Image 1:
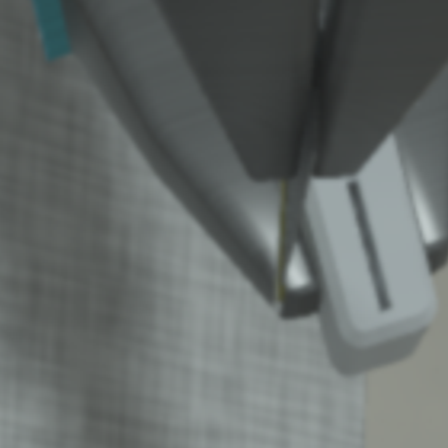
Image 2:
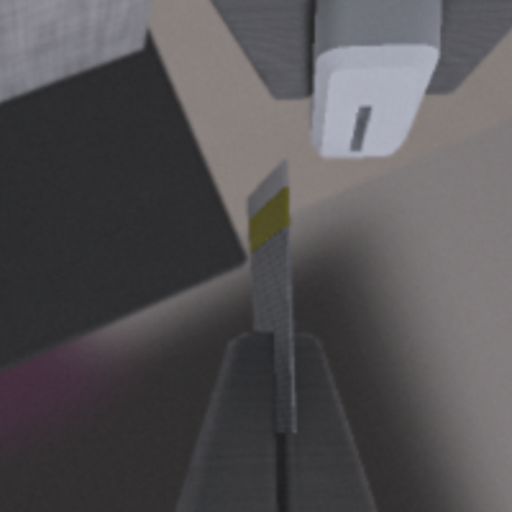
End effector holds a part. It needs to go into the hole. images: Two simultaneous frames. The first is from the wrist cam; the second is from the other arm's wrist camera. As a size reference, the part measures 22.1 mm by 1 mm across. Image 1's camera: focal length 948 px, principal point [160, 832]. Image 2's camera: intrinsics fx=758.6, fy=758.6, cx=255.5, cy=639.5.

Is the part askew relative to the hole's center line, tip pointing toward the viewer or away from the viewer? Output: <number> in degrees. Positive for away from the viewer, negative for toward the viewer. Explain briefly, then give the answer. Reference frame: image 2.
If it were straight, the part would be seen about 75° from end-on
It's seen about 75° from end-on
Its tail end leans 75 - 75 = 0°
Answer: 0
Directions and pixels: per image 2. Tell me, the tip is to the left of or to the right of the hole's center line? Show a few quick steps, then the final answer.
Tip at [265, 180], hole at [359, 131]
Gap along the axis ≈ 7.6 mm
Pushed straight in, it lands at [265, 132]
Its miss has a component of 94.4 px to the left
Scale that way ≈ 5.58 px/mm
Offset = 94.4 / 5.58 = 16.9 mm
Answer: left
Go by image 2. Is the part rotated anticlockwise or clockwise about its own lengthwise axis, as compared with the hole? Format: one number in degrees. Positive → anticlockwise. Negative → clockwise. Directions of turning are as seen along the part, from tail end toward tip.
-19
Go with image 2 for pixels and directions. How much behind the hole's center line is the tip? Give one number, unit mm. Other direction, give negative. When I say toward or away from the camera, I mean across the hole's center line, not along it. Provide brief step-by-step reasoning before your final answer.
Image 2: tip at [265, 180], hole at [359, 131]
Image 1: tip at [279, 247], hole at [369, 245]
Let g be the gap along the axis, d the offset away from image 2's camera, and s the offset to the right in image 2
s ≈ -16.9 mm
In image 2 it looks 6.5 mm out along the axis: 0.96 g + 0.29 d + 0.02 s = 6.5
In image 1 it looks -4.2 mm out along the axis: 0.46 g - 0.72 d + 0.53 s = -4.2
Solving: g = 7.6 mm, d = -1.7 mm
Answer: -1.7
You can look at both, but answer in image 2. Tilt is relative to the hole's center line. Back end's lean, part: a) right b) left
a
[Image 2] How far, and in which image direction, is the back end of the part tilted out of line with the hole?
2° to the right
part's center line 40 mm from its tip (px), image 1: [314, 84]
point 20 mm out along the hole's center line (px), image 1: [391, 180]
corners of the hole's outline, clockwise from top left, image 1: [346, 182], [357, 179], [392, 308], [381, 311]
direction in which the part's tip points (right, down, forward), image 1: [0.01, -0.08, 1.00]
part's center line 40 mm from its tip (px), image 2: [275, 409]
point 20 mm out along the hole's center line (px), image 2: [357, 254]
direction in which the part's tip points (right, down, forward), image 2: [-0.05, -0.96, -0.28]
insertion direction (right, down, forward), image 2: [-0.02, -0.96, -0.28]
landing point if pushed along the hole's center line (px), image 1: [276, 269]
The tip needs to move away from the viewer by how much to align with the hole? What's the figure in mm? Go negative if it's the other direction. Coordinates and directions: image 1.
7.5
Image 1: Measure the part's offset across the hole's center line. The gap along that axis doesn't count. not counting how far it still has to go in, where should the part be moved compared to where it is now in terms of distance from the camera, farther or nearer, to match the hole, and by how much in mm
farther, 7.5 mm
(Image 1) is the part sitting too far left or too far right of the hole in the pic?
too far left
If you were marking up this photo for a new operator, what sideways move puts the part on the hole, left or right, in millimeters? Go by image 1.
Right, 15.3 mm
